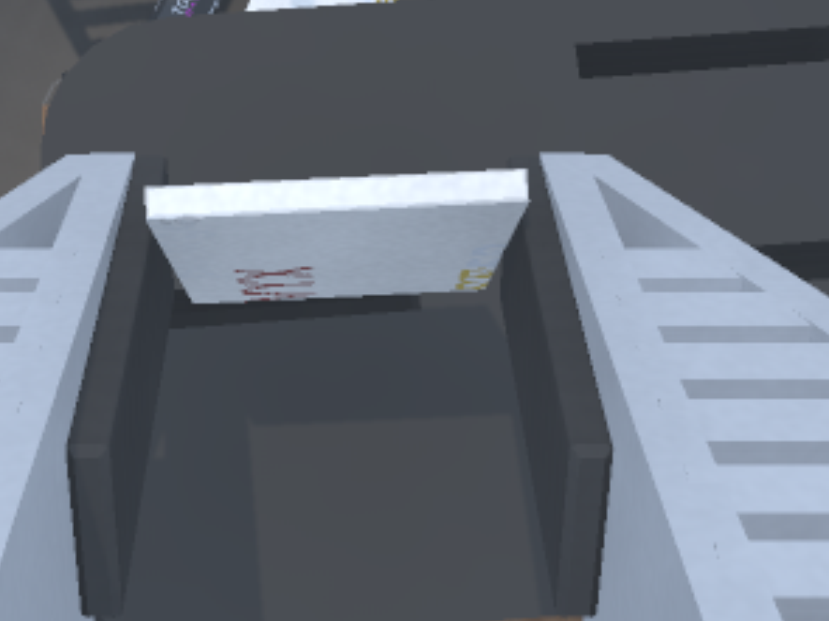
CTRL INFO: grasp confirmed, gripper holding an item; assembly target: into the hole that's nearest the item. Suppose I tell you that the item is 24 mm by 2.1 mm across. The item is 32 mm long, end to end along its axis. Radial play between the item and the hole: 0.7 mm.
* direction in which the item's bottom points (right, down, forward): [0.01, 0.34, 0.94]
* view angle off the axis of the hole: 10°
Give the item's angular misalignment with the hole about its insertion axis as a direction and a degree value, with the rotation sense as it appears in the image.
clockwise 2 deg
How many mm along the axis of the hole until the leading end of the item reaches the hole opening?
Hard to tell from nearly end-on: roughly 5 to 19 mm. A side view would settle it.
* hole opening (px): [276, 301]
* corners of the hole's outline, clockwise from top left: [132, 293], [417, 271], [421, 310], [133, 332]
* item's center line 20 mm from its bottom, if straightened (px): [339, 234]
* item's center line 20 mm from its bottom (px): [337, 233]
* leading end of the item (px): [338, 284]
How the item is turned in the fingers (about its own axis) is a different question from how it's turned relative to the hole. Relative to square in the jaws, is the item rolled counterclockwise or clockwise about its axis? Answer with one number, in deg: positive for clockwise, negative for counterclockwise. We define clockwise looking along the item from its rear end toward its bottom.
-3
